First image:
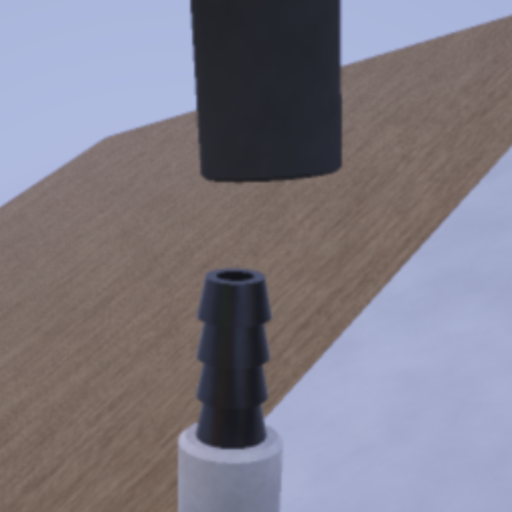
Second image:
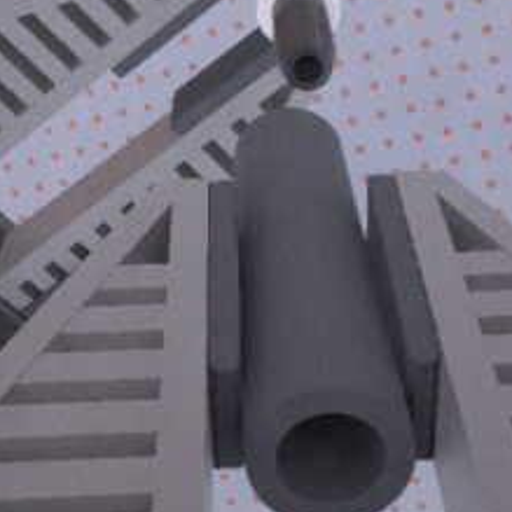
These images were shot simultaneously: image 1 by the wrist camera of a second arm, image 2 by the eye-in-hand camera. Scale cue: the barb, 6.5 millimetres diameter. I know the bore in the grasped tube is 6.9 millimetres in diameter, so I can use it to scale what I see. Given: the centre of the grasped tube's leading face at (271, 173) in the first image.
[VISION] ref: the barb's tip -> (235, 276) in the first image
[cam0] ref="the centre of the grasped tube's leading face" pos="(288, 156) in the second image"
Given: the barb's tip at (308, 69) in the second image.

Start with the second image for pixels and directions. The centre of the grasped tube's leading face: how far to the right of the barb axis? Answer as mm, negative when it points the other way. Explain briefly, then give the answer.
Leading end at (288, 156), barb at (308, 69)
Gap along the axis ≈ 9.2 mm
Pushed straight on, it lands at (283, 112)
Its miss has a component of 30.4 px to the left
Scale that way ≈ 9.65 px/mm
Offset = 30.4 / 9.65 = 3.2 mm
Answer: -3.2
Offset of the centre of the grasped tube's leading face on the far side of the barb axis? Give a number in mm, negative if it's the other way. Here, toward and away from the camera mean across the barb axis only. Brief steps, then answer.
The second image: leading end at (288, 156), barb at (308, 69)
The first image: leading end at (271, 173), barb at (235, 276)
Let g be the gap along the axis, d the offset away from the second image's camera, and s the offset to the right in the second image
s ≈ -3.1 mm
In the second image it looks 8.1 mm out along the axis: 0.44 g + 0.9 d + 0.03 s = 8.1
In the first image it looks 7.6 mm out along the axis: 0.97 g - 0.13 d + 0.22 s = 7.6
Solving: g = 9.2 mm, d = 4.6 mm
Answer: 4.6
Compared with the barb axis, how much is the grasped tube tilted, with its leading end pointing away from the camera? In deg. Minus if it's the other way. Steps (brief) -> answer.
If it were straight, the grasped tube would be seen about 30° from end-on
It's seen about 25° from end-on
Its tail end leans 30 - 25 = 5° nearer to the camera, so its leading end points further from the camera
Answer: 5
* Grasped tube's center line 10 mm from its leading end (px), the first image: (265, 29)
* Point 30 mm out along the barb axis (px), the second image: (334, 231)
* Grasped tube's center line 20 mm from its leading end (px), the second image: (302, 257)
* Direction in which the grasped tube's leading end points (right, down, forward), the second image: [-0.03, -0.38, 0.93]
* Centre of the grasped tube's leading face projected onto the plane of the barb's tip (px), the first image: (266, 293)
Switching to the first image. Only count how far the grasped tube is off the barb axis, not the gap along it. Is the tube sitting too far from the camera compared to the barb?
No
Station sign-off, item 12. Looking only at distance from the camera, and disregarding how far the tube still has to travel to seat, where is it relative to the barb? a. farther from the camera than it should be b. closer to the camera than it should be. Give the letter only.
b
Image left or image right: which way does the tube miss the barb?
Image right
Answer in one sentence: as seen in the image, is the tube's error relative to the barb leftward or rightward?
Its error is rightward.
